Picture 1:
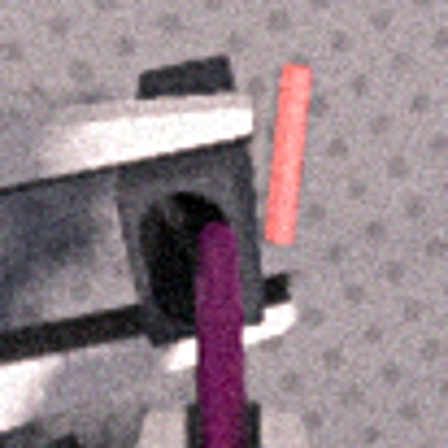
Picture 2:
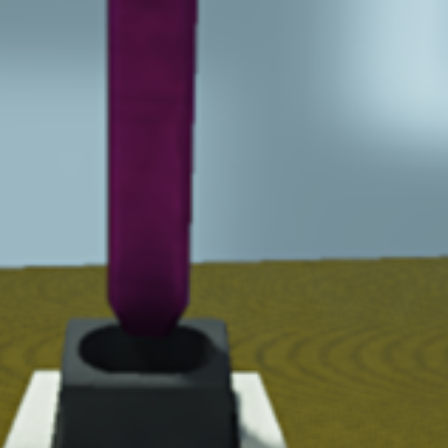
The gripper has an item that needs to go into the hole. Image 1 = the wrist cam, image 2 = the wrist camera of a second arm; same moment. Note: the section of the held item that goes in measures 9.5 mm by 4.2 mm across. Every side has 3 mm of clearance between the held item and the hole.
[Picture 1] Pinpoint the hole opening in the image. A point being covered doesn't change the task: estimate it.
[190, 258]

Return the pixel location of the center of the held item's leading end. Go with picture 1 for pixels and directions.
[219, 254]

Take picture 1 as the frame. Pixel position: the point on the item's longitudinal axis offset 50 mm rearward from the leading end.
[222, 434]

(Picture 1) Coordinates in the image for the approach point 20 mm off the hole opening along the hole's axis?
[186, 319]

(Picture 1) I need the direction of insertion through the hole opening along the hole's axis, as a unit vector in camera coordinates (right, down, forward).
[-0.03, -0.18, 0.98]

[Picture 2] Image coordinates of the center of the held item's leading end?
[147, 331]

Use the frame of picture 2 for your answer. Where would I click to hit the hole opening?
[146, 348]

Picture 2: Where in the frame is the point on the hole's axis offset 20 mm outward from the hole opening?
[147, 185]

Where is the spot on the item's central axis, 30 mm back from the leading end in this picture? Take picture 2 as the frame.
[151, 83]

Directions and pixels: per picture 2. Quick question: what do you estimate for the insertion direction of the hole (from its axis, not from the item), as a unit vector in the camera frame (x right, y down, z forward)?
[-0.01, 0.93, 0.36]

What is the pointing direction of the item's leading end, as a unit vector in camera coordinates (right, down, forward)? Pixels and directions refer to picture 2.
[-0.01, 0.93, 0.36]

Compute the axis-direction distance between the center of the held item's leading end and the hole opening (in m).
0.0002 m

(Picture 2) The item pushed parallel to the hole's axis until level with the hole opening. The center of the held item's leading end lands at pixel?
[147, 332]

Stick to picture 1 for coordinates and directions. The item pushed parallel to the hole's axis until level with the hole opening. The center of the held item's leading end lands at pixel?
[219, 253]

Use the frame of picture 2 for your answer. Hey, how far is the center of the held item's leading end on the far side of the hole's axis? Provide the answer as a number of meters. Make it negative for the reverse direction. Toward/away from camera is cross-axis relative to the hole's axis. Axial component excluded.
+0.0033

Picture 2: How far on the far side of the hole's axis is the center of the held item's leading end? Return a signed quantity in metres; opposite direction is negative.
+0.0033

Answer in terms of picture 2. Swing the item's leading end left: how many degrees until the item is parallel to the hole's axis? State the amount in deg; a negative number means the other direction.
0

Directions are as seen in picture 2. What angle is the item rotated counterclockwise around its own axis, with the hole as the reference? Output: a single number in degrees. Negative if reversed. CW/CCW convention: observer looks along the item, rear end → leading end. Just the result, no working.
-6

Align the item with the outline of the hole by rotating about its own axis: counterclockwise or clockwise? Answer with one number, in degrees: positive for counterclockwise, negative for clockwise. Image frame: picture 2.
+6
